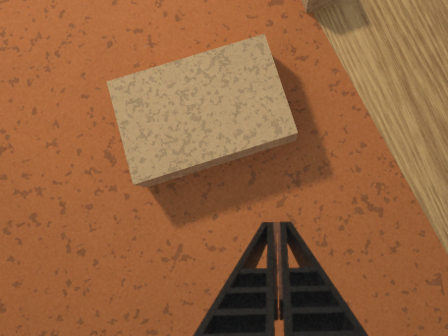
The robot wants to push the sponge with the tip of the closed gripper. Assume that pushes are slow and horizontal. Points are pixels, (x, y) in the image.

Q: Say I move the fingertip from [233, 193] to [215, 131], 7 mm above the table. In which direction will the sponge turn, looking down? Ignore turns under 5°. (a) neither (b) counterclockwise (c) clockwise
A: a
